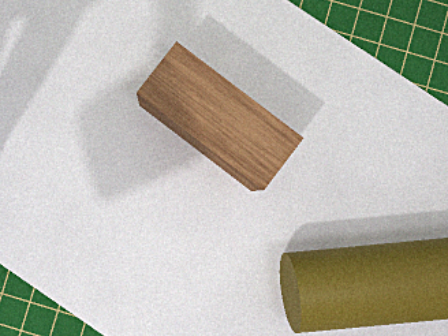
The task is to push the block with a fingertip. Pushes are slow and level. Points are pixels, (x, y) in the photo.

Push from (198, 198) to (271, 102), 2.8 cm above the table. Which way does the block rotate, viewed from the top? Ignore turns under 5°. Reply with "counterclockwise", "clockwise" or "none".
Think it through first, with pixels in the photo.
In the photo, it goes mostly up.
The center of mass is at (215, 120).
The push's line passes right of the center of mass.
Pushing up, right of the center of mass, turns it counterclockwise.
Answer: counterclockwise
